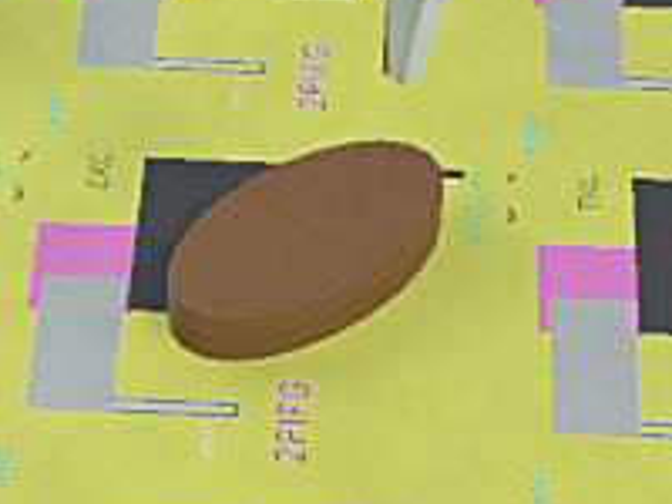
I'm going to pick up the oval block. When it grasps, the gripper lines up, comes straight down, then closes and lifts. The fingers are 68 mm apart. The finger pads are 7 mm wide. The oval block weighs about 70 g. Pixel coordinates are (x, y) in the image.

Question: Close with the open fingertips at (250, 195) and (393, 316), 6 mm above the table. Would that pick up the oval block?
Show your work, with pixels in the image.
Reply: Way in: clear.
The fingers overlap it by 11 mm from their tips.
Width at the pads: 54 mm
Once gripped, the pads press on it head-on.
Weight: about 70 g
Center of mass: (307, 248), 3 mm horizontally from the middle of where it's gripped
The pads can hold that.
Answer: Yes
